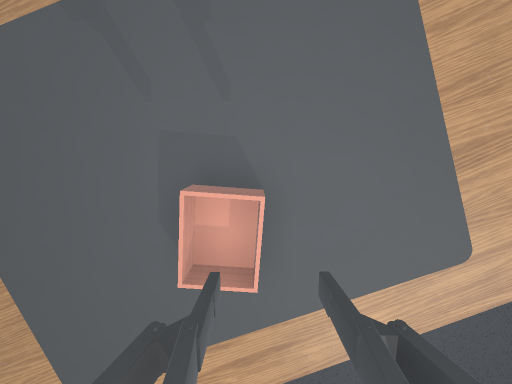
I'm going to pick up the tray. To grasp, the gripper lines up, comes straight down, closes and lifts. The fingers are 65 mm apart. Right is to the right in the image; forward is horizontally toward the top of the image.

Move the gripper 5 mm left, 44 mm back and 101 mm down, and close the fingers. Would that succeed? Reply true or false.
false

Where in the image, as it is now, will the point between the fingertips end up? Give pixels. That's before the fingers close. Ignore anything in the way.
(258, 269)

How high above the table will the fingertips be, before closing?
11 mm

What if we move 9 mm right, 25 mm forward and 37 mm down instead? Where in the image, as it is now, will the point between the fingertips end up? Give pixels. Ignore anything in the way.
(278, 229)

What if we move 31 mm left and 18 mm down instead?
(226, 270)

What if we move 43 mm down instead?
(266, 255)

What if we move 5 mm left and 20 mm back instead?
(261, 311)

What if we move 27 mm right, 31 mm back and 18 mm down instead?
(302, 307)

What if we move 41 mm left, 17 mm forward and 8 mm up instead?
(204, 265)

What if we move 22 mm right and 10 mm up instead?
(306, 292)

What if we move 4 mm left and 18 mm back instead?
(263, 308)
